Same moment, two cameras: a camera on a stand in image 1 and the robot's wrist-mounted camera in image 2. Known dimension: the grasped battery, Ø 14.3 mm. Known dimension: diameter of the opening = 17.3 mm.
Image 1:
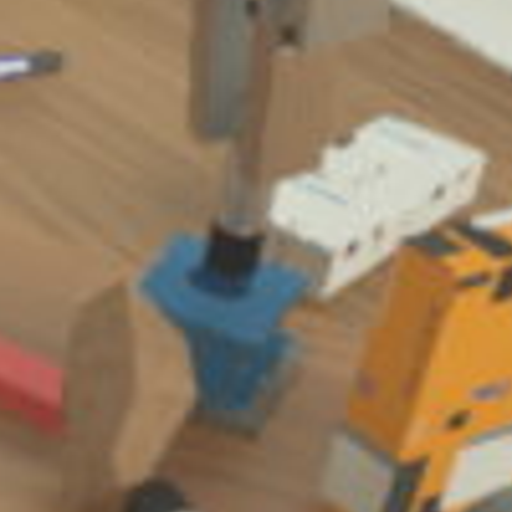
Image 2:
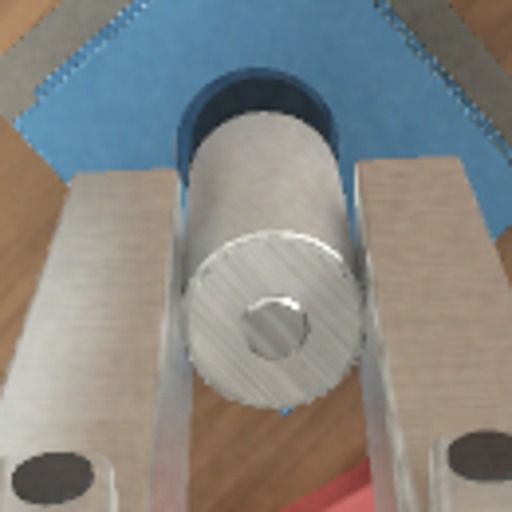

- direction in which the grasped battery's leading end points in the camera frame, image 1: [-0.08, 0.81, 0.58]
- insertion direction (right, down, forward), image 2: [-0.04, -0.24, 0.97]
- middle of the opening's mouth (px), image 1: (219, 281)

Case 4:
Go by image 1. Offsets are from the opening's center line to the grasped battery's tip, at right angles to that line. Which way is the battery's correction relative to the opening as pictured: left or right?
Left
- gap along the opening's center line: 4.7 mm
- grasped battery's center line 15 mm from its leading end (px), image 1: (241, 216)
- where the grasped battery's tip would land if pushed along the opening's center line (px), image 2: (261, 135)
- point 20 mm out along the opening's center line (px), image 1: (237, 214)
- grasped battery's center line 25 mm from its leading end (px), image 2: (266, 220)
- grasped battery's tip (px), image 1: (229, 266)
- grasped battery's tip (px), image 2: (261, 144)

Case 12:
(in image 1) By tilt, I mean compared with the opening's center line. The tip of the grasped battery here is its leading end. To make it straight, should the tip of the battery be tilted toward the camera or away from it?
The tip should be tilted 3° toward the camera.

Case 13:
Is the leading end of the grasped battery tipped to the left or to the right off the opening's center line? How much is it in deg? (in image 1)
1° right
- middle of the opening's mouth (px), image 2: (257, 149)
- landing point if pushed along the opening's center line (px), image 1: (225, 281)
